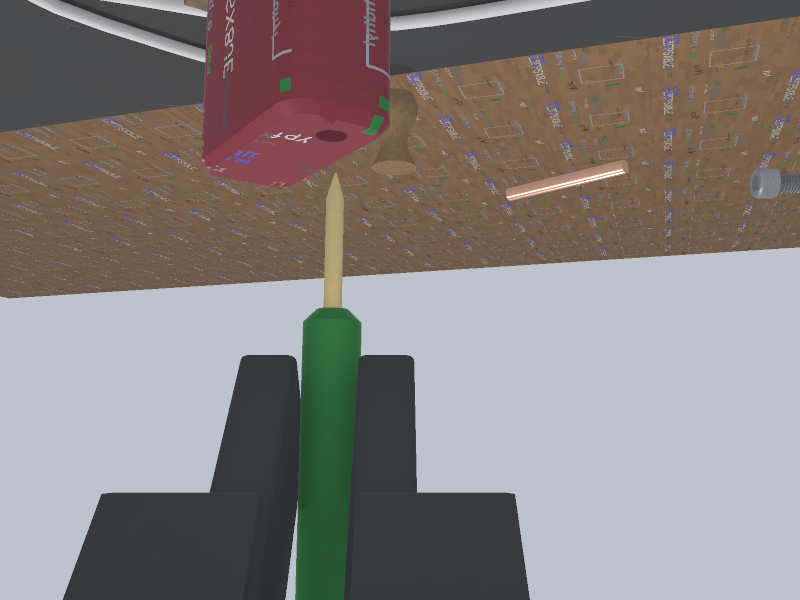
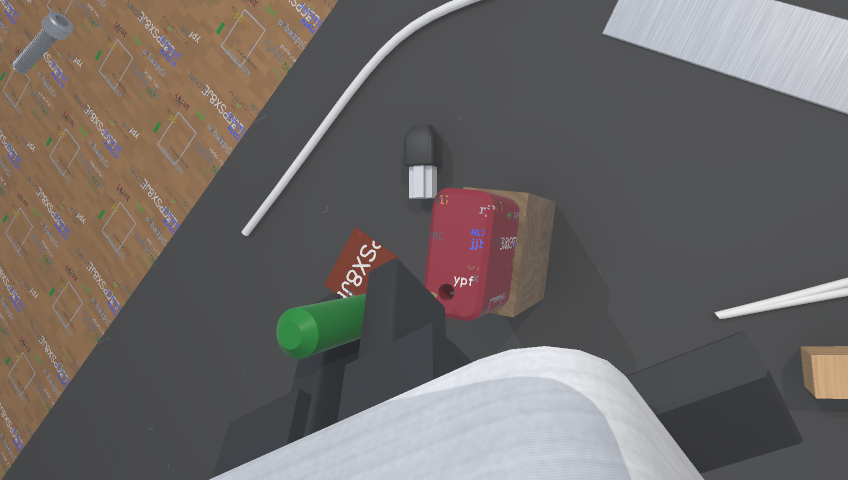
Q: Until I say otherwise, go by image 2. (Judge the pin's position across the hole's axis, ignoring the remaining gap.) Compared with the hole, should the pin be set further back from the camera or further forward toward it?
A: Further forward

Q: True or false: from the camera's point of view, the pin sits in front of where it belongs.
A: False
